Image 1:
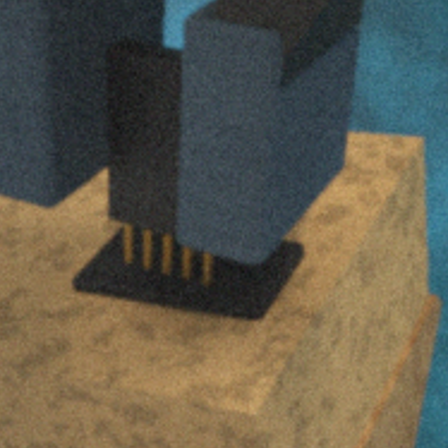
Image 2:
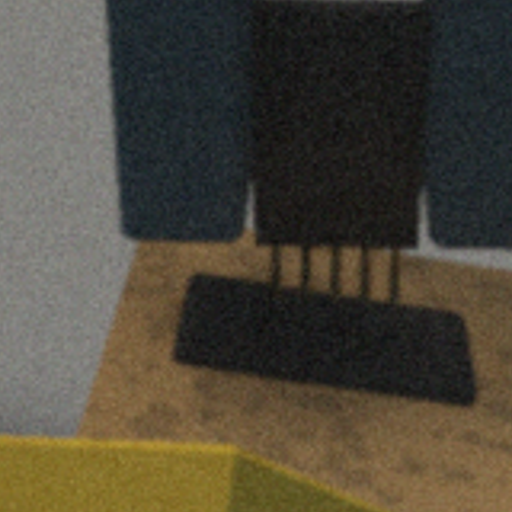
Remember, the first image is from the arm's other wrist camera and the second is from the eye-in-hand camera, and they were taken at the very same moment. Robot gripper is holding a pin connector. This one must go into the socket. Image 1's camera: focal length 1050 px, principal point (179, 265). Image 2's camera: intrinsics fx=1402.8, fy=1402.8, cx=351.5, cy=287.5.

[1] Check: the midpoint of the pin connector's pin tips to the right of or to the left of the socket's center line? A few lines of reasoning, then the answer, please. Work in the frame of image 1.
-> Leading end at (167, 271), socket at (186, 260)
Gap along the axis ≈ 1.0 mm
Pushed straight in, it lands at (168, 278)
Its miss has a component of 20.9 px to the left
Scale that way ≈ 8.51 px/mm
Offset = 20.9 / 8.51 = 2.5 mm
Answer: Left

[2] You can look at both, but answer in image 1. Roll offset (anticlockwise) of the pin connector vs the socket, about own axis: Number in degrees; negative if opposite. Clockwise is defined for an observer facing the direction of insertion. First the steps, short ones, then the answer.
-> Across its leading end, its midline runs from (125, 259) to (211, 284)
Matched to the socket, that would run from (125, 259) to (211, 284)
So it's rolled about 0°
Answer: 0

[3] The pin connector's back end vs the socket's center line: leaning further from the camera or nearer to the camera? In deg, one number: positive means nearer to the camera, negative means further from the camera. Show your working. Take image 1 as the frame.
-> If it were straight, the pin connector would be seen about 57° from end-on
It's seen about 58° from end-on
Its back end leans 58 - 57 = 1° further from the camera, so its leading end points nearer to the camera
Answer: -1

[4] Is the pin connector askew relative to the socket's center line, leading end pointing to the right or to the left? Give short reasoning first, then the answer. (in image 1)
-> Leading end at (167, 271)
20 mm back along its center line: (171, 110)
If it were straight, that would be at (137, 114)
The difference has a component of 33.6 px to the right
At about 9.46 px/mm, that's 33.6 / 9.46 = 3.6 mm
Its back end leans asin(3.6 / 20) = 10° that way, so its leading end points to the left
Answer: Left

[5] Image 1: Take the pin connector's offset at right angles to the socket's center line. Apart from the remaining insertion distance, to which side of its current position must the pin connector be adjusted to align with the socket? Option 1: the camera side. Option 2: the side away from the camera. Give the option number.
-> 2

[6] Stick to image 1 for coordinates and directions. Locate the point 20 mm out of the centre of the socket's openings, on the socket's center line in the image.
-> (159, 106)

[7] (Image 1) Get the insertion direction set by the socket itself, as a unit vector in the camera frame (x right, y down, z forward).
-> [0.15, 0.83, 0.54]

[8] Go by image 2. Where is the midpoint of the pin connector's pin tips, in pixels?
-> (335, 297)

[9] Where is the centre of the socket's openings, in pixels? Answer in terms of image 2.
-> (328, 327)

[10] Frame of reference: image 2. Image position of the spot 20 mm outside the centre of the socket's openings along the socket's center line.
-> (370, 103)

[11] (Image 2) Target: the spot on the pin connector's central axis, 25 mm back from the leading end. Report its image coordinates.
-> (341, 22)

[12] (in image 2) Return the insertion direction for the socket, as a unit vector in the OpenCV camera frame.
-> [-0.17, 0.89, 0.43]

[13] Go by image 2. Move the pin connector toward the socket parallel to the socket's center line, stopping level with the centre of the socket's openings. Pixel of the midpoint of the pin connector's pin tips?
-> (333, 307)
